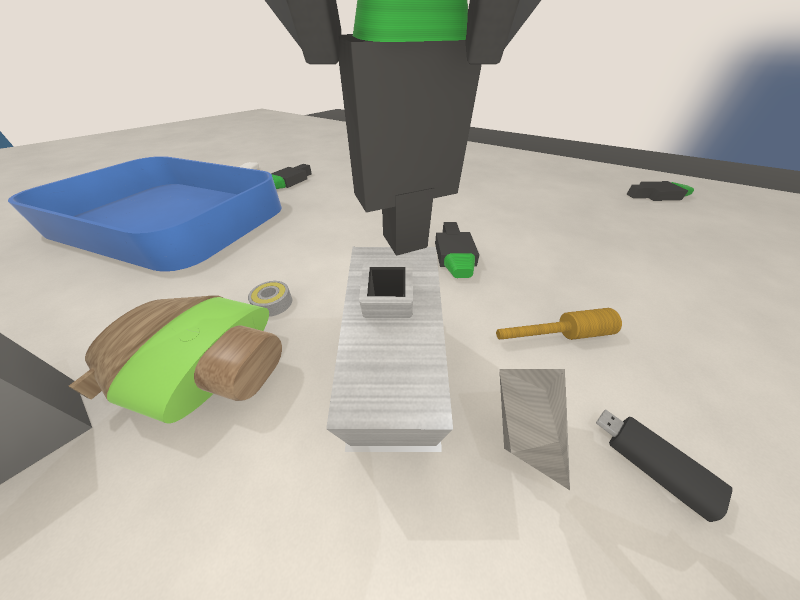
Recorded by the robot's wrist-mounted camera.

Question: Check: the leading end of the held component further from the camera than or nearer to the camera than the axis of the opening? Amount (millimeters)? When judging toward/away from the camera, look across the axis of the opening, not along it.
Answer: 8 mm further
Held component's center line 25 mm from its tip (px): x=407, y=158
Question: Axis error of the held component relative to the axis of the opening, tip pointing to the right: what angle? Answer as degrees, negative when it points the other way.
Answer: -1.2
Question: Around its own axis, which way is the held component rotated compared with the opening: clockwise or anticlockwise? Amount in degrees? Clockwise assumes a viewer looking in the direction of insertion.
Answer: 23.4° anticlockwise
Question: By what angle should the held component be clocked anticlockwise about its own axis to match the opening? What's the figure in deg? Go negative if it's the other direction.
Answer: -23.4
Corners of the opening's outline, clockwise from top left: x=371, y=268, x=403, y=268, x=403, y=295, x=368, y=295
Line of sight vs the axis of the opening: 37.5°
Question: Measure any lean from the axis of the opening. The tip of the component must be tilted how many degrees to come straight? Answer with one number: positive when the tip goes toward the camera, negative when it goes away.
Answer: -6.8°
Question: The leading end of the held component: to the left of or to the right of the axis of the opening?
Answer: Right
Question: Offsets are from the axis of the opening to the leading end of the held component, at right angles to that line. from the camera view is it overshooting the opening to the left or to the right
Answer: to the right
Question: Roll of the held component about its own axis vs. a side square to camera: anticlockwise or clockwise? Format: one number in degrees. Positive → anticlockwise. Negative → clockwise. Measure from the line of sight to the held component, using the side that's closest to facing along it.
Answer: +25.1
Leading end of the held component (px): x=404, y=242
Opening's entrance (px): x=386, y=281
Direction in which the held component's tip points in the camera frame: [-0.02, 0.66, 0.75]
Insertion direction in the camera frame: [-0.01, 0.56, 0.83]
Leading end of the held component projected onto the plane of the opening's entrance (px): x=404, y=261
